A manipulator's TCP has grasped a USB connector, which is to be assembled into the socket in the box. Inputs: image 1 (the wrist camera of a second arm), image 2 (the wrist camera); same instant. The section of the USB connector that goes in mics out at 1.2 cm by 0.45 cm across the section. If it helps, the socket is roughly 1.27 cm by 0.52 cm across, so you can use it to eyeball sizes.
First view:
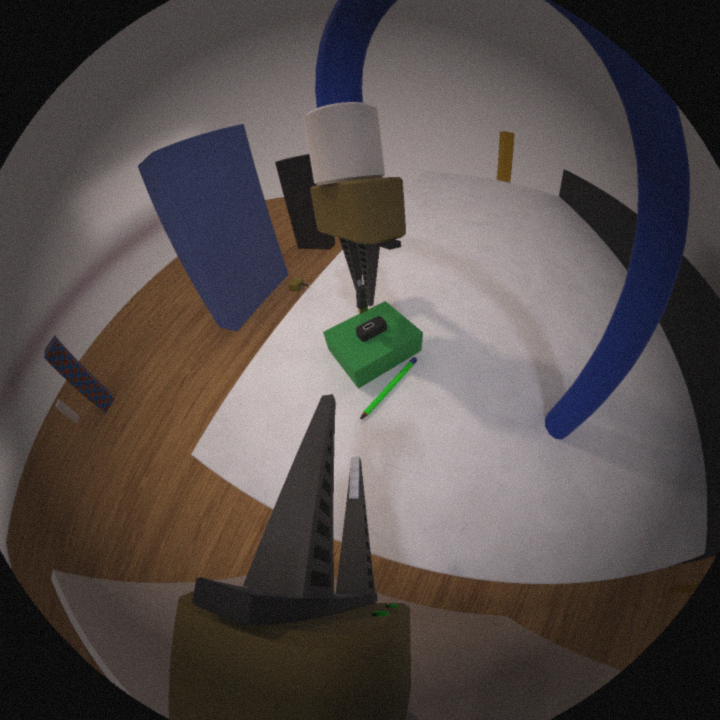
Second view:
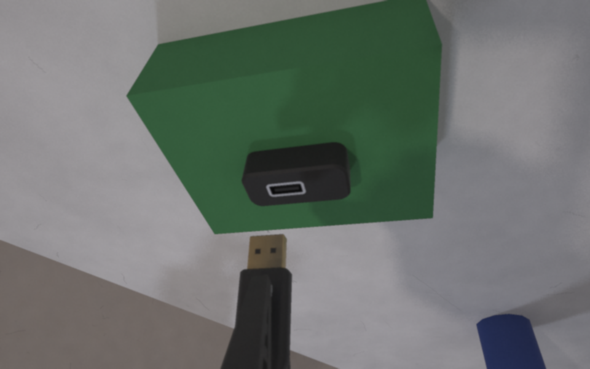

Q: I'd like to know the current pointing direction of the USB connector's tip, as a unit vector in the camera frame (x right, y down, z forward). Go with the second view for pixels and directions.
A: [0.03, -0.87, 0.49]
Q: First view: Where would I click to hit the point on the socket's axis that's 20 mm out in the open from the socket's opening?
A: (367, 314)
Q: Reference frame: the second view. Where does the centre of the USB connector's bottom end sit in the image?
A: (268, 237)
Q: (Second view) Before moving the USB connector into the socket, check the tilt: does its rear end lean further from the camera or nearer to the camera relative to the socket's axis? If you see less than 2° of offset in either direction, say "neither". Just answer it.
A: further
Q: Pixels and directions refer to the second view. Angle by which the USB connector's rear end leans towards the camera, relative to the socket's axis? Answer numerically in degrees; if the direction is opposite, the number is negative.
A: -12
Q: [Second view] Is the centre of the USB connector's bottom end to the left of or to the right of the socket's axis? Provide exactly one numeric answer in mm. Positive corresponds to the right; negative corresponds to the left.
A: -4.1
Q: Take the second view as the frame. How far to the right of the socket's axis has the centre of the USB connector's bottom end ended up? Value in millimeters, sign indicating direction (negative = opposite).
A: -4.1
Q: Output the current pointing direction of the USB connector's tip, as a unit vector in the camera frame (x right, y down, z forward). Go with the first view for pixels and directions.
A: [0.00, 0.47, 0.88]
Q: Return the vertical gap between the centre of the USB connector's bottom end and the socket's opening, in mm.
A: 24.6 mm
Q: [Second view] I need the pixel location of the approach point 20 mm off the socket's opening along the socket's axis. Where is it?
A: (281, 231)
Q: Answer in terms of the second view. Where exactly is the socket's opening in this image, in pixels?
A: (286, 189)
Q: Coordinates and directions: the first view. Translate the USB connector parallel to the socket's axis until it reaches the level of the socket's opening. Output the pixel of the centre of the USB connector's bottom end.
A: (365, 325)
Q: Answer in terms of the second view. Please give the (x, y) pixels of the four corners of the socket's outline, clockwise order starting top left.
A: (268, 186), (300, 183), (303, 192), (272, 195)
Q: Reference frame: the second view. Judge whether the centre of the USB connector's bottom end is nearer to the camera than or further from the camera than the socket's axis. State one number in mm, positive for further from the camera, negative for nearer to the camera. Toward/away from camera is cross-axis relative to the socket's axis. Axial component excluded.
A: -2.4
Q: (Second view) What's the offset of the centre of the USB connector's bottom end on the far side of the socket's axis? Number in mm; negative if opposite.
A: -2.4
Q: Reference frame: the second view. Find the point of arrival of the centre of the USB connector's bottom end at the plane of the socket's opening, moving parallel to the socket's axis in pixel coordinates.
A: (276, 183)
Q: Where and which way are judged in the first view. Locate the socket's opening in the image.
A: (368, 326)
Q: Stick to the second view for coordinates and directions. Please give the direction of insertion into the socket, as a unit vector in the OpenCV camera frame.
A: [0.07, -0.74, 0.67]
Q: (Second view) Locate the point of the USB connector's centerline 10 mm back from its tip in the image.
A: (266, 265)
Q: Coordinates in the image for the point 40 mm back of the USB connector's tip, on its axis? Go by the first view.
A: (363, 289)
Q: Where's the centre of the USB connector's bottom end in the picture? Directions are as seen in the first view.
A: (363, 311)
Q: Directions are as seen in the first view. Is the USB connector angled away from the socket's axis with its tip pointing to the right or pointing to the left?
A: left
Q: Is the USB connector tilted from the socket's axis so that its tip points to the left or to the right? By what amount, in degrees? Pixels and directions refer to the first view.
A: left, 6°
